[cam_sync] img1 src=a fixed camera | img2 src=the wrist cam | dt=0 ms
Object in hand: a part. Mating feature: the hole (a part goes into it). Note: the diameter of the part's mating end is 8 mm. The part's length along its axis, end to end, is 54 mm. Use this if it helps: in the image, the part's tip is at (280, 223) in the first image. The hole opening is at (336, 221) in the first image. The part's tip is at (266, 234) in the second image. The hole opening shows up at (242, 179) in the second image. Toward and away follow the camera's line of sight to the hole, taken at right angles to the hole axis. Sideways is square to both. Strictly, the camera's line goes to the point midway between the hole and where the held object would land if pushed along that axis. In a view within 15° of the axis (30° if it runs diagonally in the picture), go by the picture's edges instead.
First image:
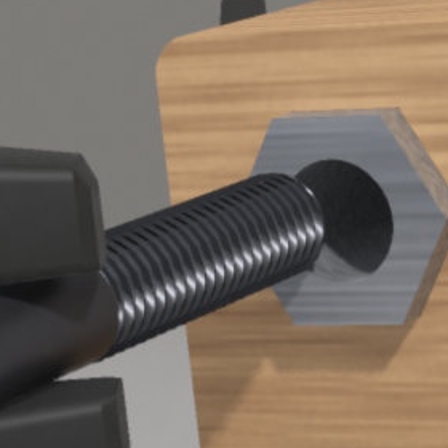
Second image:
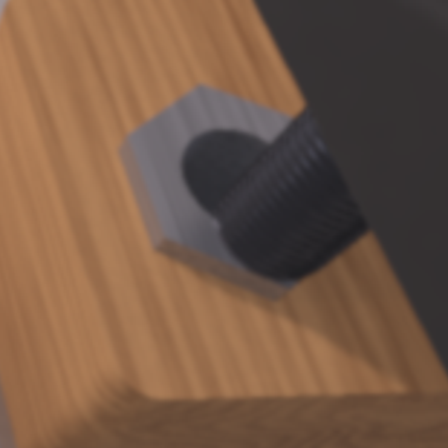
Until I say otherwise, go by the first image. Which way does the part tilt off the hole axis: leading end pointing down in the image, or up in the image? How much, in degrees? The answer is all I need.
0 degrees

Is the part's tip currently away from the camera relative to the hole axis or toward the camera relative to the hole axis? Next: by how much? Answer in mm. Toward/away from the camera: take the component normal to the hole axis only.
away, 4.4 mm
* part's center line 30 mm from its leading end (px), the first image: (50, 315)
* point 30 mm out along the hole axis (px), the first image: (113, 314)
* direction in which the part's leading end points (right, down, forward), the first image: [0.41, -0.18, 0.90]
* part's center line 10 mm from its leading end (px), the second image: (320, 184)
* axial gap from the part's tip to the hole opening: 0.2 mm
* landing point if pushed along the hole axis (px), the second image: (266, 234)
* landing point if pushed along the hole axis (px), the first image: (281, 222)

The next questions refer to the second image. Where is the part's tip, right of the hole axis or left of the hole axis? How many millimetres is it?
right, 3.8 mm
